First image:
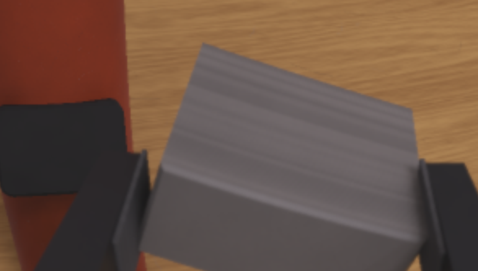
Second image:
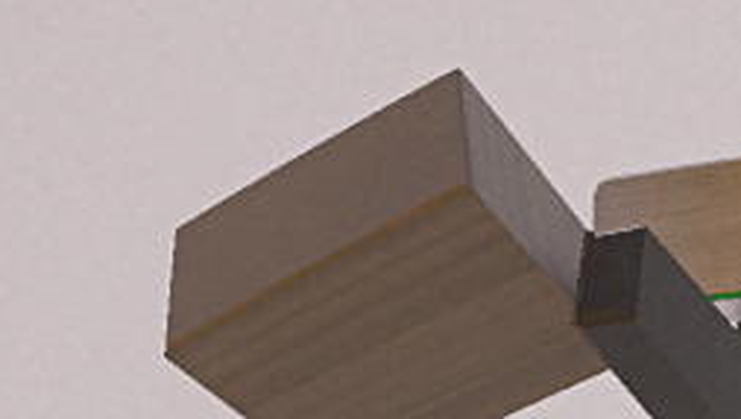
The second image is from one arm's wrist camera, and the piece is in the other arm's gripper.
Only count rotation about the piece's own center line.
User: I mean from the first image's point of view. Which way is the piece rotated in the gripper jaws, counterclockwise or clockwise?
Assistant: clockwise
